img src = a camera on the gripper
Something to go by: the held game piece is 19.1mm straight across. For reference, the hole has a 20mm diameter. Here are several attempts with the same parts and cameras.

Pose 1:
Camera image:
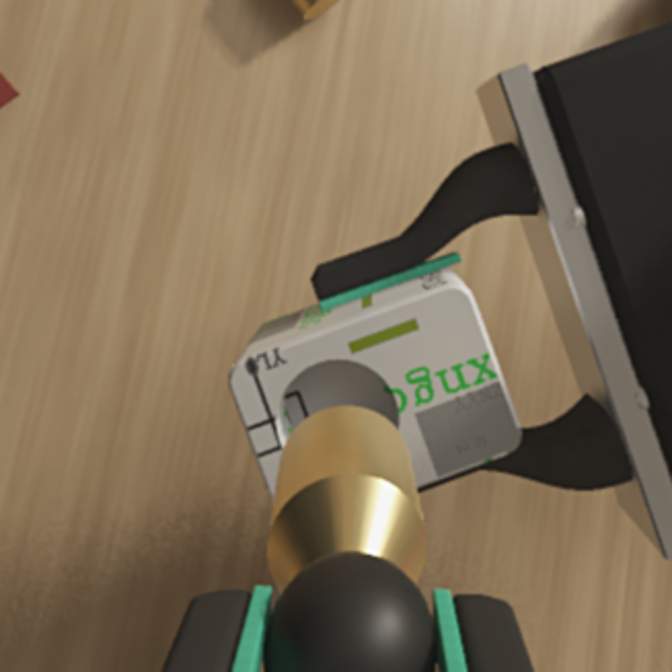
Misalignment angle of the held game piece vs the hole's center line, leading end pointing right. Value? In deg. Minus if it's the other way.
-3.1

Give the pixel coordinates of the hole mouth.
(338, 420)

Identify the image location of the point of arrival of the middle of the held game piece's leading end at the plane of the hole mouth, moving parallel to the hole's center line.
(347, 436)

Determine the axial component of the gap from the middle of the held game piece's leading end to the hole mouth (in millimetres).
12.1 mm

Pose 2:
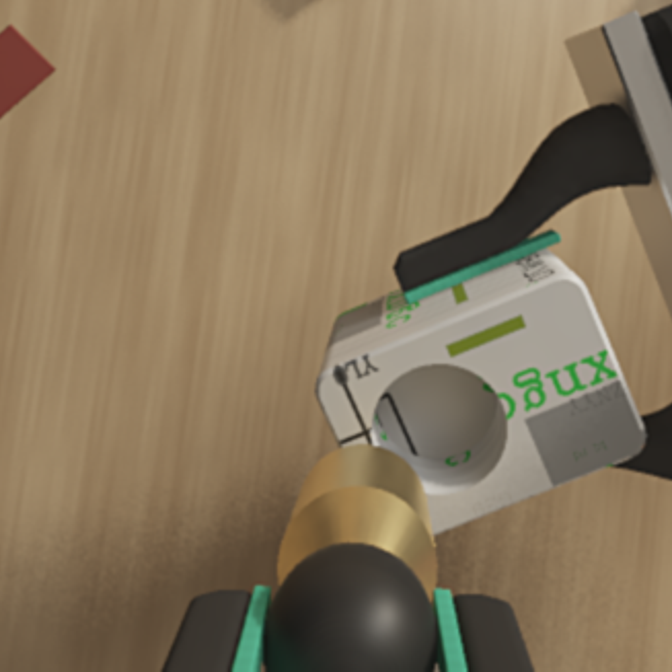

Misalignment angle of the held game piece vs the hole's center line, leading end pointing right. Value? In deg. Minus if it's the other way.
-1.0

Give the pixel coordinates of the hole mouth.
(439, 429)

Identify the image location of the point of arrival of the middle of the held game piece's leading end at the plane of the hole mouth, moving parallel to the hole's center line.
(363, 503)

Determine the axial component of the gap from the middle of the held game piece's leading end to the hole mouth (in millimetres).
1.9 mm

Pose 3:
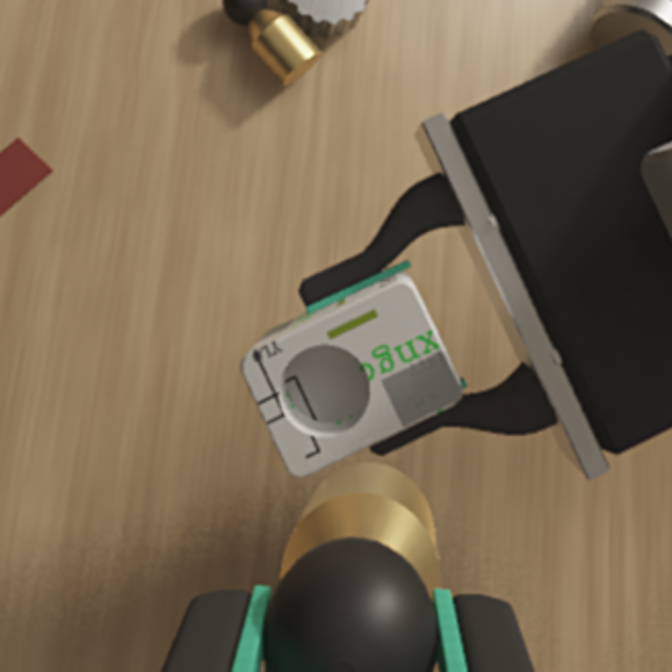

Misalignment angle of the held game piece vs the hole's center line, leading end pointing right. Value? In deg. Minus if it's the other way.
3.5

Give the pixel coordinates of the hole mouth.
(324, 390)

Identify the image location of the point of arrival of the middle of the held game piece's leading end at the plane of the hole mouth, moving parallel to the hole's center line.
(369, 424)

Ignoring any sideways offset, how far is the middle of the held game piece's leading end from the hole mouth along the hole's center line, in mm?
Unclear from nearly end-on: roughly 46 to 63 mm. A look from the side would settle it.

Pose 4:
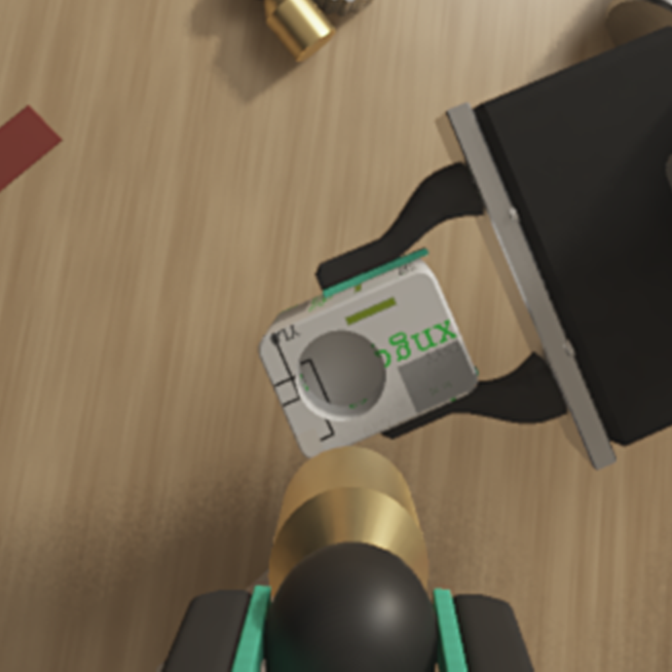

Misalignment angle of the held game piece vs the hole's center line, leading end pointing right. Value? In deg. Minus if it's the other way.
-1.4

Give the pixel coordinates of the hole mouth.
(341, 375)

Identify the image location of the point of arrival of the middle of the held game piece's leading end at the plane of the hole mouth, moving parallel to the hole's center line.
(353, 401)

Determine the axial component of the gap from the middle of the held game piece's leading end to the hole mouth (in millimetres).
53.0 mm

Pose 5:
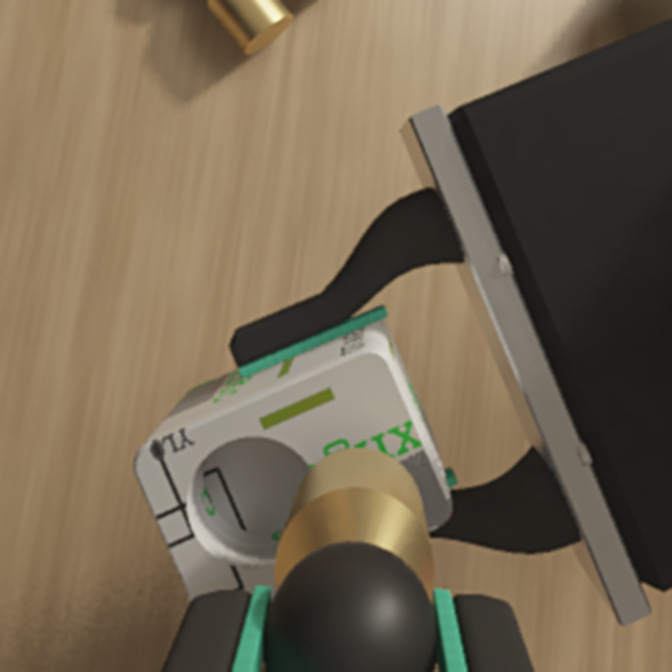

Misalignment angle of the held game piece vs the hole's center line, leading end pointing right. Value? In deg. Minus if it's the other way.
1.7

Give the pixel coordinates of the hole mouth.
(253, 502)

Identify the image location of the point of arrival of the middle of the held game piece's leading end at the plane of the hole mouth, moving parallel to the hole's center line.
(357, 501)

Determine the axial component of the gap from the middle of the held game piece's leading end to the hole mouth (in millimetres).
4.3 mm

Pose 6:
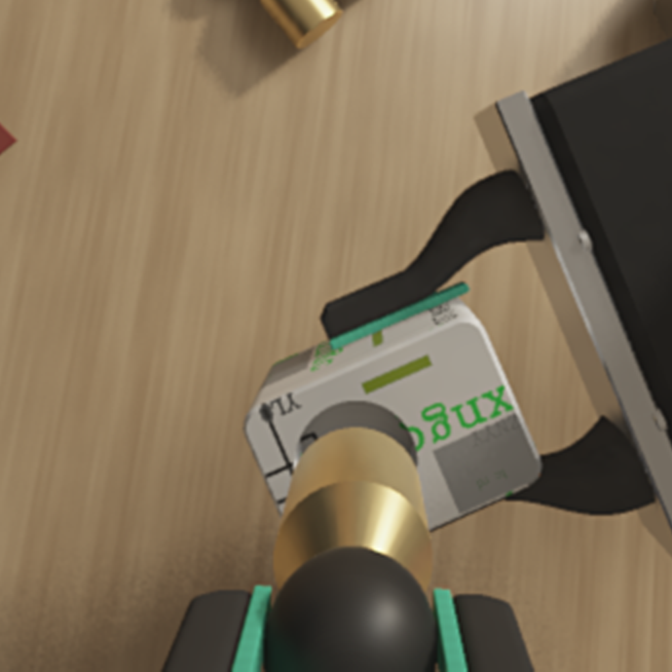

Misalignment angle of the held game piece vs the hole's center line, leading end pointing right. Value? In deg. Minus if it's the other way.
0.0

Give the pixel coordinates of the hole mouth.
(356, 462)

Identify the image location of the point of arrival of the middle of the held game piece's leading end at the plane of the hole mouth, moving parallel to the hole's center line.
(356, 462)

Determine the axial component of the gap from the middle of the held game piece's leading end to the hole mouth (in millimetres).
11.1 mm

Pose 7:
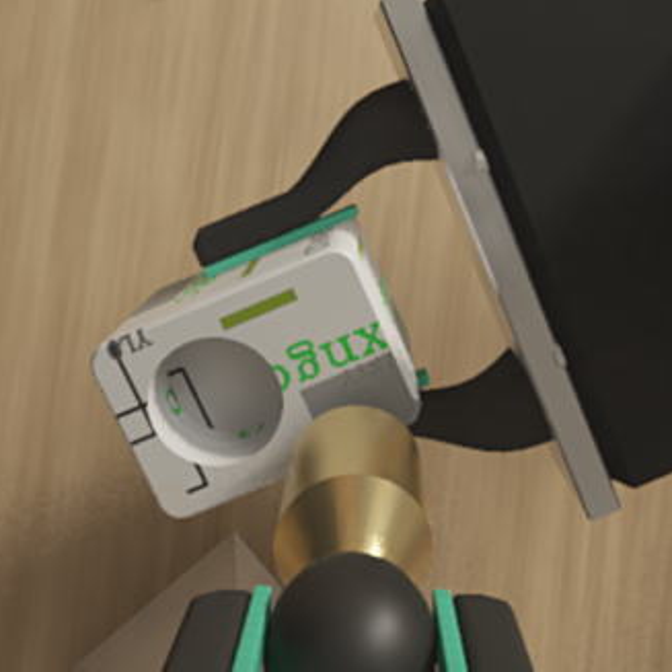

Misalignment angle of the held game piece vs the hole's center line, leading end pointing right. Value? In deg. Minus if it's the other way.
0.0

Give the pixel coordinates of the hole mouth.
(215, 402)

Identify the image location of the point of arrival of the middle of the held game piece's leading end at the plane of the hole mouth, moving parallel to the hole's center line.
(356, 457)

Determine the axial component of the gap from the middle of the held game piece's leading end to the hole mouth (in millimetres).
2.6 mm

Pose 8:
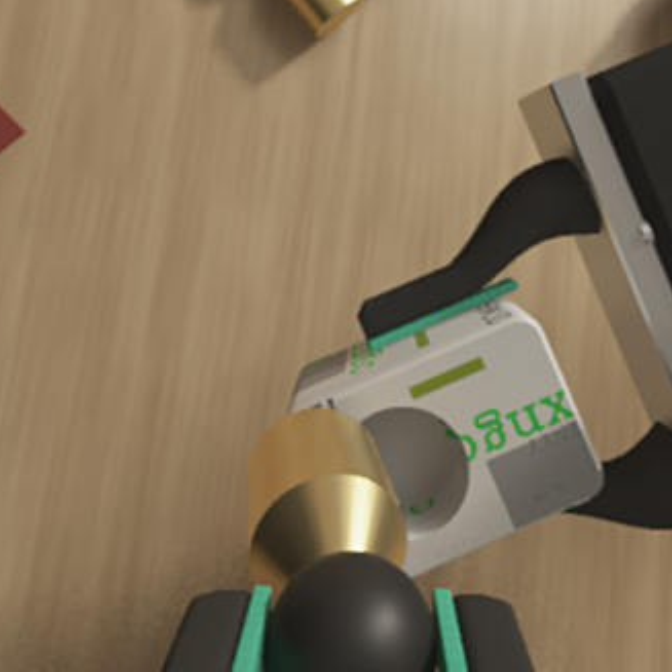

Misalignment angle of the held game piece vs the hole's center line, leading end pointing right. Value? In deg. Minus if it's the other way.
-10.3

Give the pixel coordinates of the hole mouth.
(402, 473)

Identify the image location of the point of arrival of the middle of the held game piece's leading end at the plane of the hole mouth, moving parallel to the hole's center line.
(314, 463)

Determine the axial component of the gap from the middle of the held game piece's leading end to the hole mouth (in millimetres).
2.1 mm
